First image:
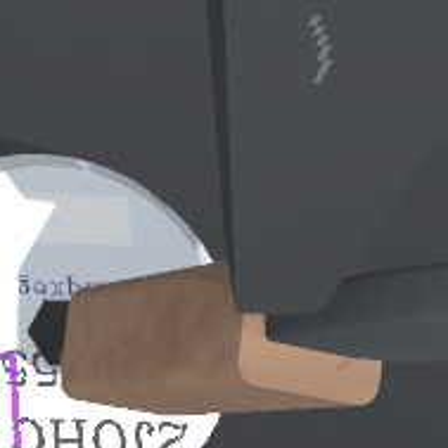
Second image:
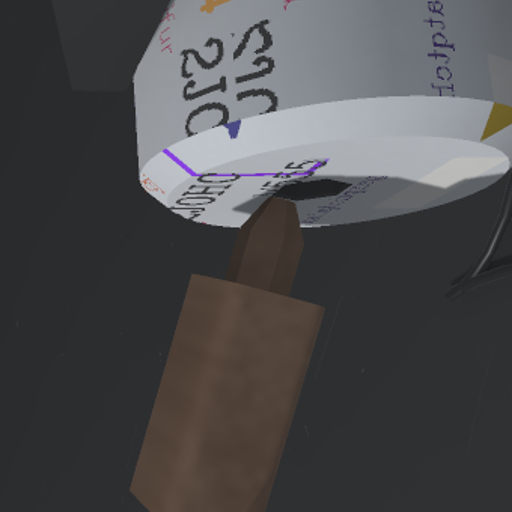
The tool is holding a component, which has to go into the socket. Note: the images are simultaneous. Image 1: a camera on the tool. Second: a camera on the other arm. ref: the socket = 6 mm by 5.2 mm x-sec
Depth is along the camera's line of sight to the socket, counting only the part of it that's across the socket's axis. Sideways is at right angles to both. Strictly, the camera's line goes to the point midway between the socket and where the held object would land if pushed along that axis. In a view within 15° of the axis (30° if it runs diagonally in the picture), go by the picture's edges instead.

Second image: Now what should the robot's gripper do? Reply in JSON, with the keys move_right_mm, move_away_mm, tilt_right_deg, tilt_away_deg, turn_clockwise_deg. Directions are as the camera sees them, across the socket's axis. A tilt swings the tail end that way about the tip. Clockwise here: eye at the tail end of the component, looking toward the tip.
{"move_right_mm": 2.4, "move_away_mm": 1.1, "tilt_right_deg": 20, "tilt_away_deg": -8, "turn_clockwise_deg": -4}
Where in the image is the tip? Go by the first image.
(69, 359)
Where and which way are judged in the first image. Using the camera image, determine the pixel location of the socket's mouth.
(66, 332)
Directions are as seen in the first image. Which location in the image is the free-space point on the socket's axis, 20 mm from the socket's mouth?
(155, 224)
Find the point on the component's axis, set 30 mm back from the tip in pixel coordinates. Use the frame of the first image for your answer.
(336, 327)
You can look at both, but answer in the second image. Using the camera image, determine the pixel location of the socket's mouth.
(311, 190)
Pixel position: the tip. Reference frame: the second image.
(281, 199)
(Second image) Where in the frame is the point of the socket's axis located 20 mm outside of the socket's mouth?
(334, 428)
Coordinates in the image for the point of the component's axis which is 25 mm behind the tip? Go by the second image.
(199, 481)
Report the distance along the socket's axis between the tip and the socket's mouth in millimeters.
0.9 mm
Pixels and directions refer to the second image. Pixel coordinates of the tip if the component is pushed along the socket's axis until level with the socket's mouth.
(280, 190)
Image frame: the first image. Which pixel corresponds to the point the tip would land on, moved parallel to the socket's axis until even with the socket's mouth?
(66, 363)
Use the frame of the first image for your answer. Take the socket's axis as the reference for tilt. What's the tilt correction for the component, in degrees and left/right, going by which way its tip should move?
15° right
